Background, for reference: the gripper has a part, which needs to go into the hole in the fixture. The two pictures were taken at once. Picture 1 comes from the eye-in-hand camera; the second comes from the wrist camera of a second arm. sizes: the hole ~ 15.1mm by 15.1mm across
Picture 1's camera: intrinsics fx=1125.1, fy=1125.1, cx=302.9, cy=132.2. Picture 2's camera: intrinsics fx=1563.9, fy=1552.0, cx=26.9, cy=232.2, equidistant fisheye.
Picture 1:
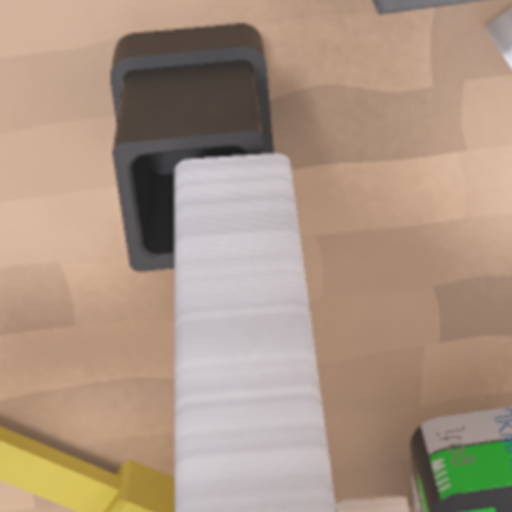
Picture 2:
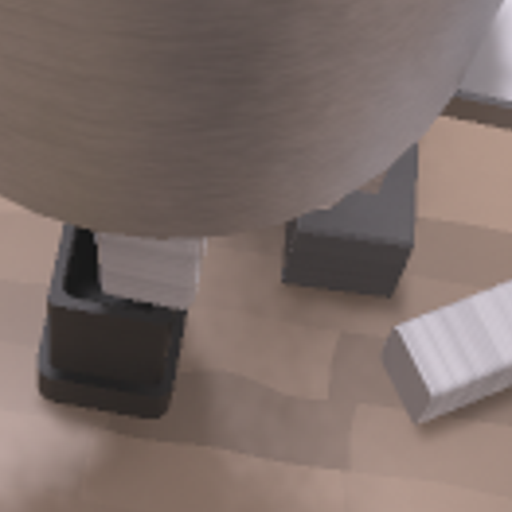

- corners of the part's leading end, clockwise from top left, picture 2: [118, 203], [211, 222], [192, 312], [98, 292]
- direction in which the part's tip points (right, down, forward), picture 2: [0.07, 0.28, 0.96]
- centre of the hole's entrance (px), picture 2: [119, 259]
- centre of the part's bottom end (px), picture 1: [235, 201]
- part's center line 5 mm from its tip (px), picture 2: [155, 248]

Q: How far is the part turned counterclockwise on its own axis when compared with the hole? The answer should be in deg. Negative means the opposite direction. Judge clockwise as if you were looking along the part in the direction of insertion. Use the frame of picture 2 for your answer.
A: -2

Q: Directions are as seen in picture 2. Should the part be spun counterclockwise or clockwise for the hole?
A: Counterclockwise
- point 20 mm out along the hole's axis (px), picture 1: [194, 285]
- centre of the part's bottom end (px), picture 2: [155, 257]

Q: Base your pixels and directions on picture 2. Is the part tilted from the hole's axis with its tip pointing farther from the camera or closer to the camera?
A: farther
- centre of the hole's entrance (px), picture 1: [194, 203]
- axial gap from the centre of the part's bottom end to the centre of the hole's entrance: 1.7 mm
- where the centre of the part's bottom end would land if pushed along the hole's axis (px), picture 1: [234, 195]
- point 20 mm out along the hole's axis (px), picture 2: [124, 197]
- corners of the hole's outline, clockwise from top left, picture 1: [129, 157], [246, 146], [256, 246], [144, 258]
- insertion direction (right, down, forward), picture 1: [-0.09, -0.42, 0.90]
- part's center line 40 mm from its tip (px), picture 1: [251, 453]
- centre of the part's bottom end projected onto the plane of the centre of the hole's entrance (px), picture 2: [154, 261]
